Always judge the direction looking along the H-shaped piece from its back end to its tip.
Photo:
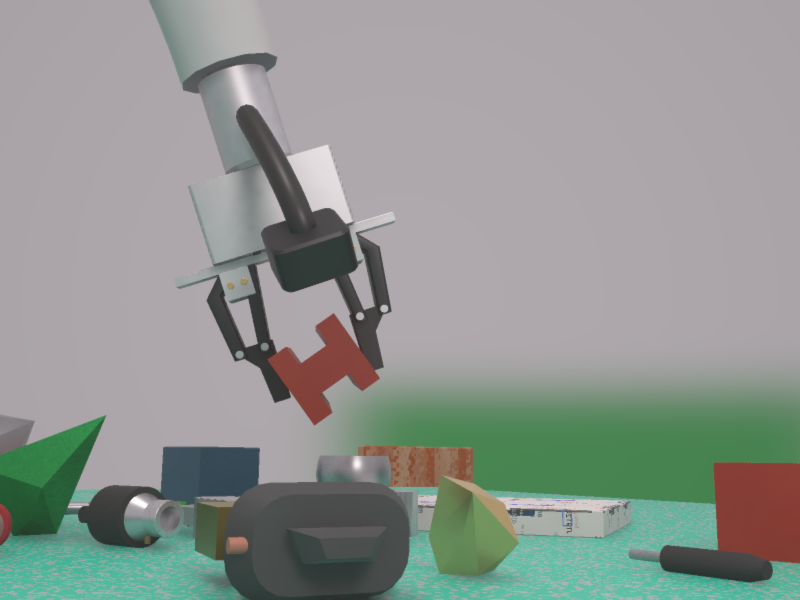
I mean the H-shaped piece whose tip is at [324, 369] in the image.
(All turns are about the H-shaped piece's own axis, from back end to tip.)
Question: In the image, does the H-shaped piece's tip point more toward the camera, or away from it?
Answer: Toward
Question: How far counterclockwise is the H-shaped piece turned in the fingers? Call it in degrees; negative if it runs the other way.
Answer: -18
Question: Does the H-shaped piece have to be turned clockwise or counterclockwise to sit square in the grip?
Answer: Counterclockwise
